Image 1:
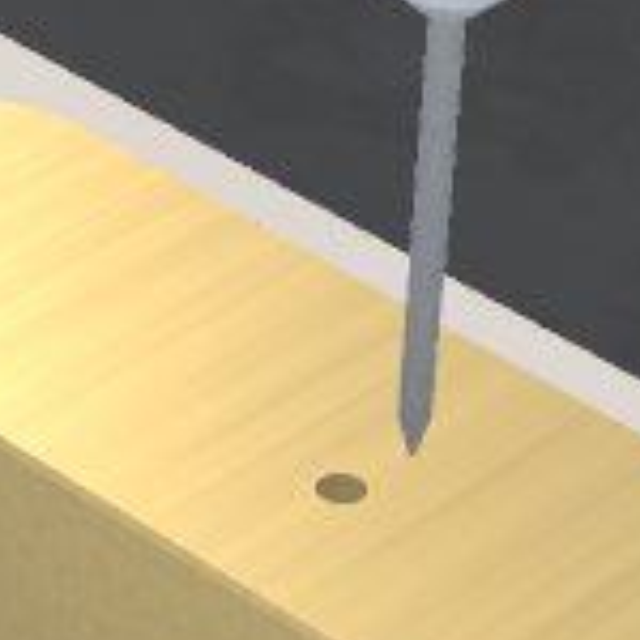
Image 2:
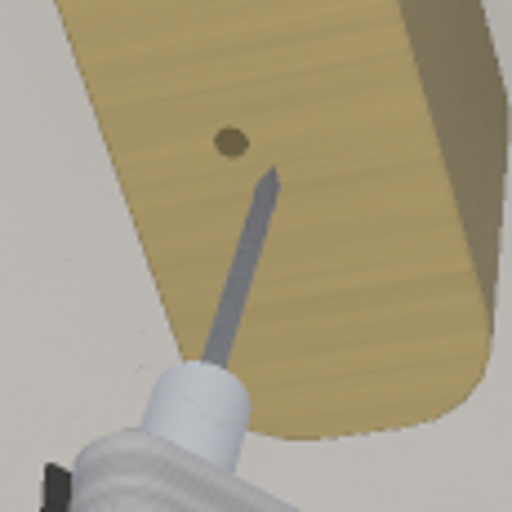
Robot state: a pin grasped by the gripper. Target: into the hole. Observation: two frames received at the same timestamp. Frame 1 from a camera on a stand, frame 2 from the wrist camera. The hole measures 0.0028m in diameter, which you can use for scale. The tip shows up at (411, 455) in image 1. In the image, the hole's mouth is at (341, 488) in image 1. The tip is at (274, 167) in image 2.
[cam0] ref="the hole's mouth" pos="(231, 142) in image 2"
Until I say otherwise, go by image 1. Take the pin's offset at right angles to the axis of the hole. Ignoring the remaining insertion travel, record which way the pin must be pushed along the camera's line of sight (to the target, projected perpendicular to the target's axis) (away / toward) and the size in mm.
Toward, 1 mm

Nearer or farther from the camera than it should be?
farther

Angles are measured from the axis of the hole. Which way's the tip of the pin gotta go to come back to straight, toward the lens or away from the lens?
Toward

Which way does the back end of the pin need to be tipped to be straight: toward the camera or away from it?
The back end needs to be tipped away from the camera.
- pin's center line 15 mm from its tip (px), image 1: (430, 225)
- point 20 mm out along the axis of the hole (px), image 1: (364, 170)
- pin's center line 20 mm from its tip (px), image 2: (228, 315)
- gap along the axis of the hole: 2 mm
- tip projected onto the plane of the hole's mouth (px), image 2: (277, 157)
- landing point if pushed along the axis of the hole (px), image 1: (409, 480)

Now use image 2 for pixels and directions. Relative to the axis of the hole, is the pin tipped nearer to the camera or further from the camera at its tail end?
further

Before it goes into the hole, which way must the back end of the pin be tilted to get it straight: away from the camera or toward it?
The back end must be tilted 2° toward the camera.

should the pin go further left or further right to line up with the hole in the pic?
further left

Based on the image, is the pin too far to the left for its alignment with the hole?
No
